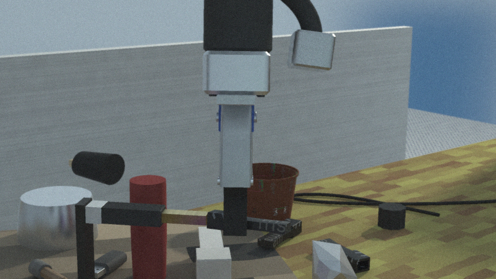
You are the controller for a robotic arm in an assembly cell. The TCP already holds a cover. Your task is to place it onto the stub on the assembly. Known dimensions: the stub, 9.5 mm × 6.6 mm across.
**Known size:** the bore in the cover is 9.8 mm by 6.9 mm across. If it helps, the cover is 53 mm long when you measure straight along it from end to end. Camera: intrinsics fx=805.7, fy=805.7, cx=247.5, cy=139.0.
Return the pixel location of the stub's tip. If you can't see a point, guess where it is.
(207,218)
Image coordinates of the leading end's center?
(210,218)
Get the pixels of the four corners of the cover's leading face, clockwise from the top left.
(207,212), (214,209), (213,225), (206,228)
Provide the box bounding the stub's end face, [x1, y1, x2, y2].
[205, 211, 208, 225]
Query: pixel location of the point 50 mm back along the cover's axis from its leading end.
(283,227)
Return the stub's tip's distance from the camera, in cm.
53.5 cm
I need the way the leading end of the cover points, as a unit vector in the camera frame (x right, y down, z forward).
[-0.95, -0.08, 0.31]
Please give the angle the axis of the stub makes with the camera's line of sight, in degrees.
79°
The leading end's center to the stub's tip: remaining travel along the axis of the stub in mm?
2.3 mm
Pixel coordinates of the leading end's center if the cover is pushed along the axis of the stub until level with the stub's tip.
(207,218)
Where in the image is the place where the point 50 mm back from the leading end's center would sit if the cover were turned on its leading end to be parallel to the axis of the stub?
(286,223)
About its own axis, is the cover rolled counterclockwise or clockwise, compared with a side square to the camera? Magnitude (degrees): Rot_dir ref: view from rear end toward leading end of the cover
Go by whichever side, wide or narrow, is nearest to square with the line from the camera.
counterclockwise, 11°
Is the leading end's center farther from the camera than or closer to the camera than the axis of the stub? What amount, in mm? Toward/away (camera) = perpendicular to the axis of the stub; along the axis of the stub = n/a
Unclear from this view: somewhere between 11.0 mm closer and 4.0 mm farther. I'd look again from closer, or from another side.
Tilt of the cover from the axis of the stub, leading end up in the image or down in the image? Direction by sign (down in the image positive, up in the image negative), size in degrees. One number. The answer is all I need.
-3
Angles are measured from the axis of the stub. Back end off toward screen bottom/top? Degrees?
Toward screen bottom, 3°
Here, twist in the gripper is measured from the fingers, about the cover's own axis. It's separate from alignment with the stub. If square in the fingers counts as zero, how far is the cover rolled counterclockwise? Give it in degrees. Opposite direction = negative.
0
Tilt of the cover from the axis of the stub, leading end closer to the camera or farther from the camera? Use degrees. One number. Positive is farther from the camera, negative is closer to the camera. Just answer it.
10
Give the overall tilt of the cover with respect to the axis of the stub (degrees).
10°
